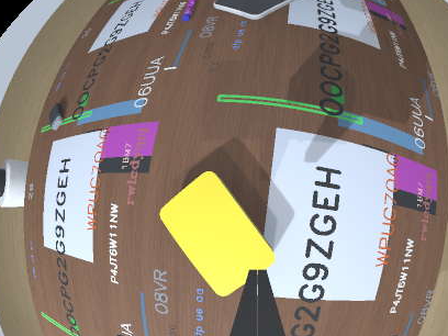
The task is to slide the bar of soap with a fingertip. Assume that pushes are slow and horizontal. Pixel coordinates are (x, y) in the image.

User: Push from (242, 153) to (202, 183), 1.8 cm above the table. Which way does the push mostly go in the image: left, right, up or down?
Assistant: left

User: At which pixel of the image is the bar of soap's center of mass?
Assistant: (217, 233)

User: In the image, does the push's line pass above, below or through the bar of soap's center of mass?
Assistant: Above it

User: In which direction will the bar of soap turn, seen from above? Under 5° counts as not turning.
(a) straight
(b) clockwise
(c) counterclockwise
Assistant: c
